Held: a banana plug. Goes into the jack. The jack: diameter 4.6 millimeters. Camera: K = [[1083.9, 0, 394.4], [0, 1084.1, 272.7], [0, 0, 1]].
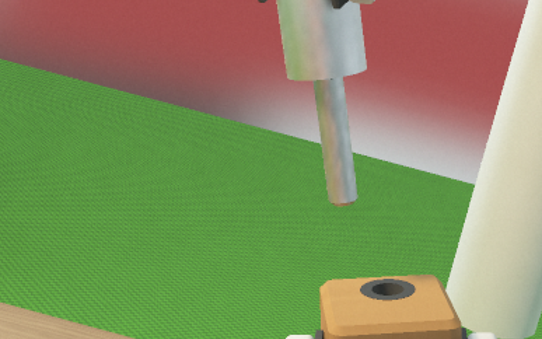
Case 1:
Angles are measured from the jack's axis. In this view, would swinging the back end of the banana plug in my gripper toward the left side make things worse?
Yes

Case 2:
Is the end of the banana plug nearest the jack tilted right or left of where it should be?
right

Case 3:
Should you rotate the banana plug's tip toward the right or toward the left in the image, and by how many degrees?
Toward the left, 6°

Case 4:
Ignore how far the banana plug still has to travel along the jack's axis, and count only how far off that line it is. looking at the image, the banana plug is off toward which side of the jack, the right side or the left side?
the left side
